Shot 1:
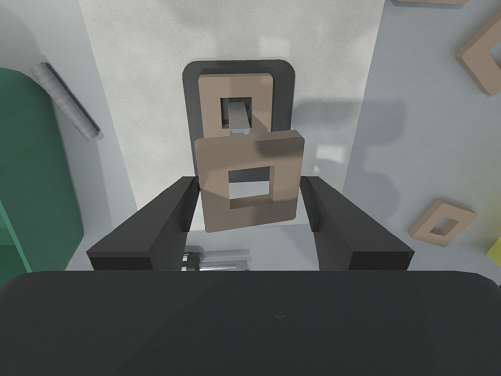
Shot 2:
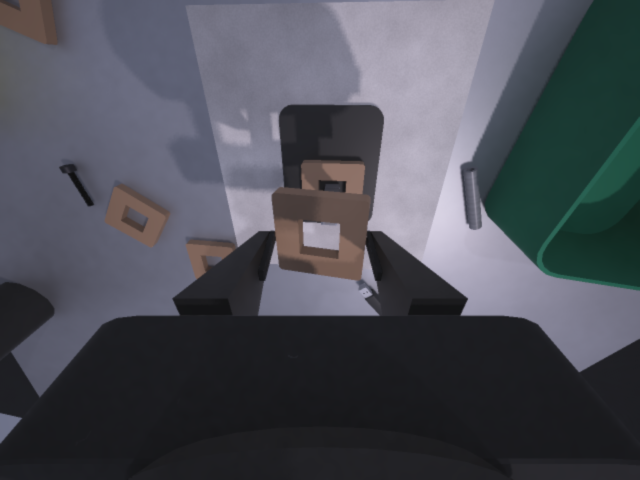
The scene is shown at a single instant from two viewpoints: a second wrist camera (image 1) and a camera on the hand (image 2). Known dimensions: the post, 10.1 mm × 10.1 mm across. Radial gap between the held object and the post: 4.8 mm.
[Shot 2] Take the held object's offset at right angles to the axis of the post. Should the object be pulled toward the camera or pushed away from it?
pushed
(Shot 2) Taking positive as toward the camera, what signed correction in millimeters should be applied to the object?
-7 mm
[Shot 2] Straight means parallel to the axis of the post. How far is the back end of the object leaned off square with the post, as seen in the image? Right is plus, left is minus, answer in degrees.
-8°
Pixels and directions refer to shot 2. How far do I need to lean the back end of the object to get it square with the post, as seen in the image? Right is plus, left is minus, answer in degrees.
8°
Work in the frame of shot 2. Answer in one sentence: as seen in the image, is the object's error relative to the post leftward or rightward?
Its error is leftward.
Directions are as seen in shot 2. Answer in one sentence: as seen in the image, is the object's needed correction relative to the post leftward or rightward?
Its needed correction is rightward.
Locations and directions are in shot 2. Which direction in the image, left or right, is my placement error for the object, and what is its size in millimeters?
Left, 3 mm
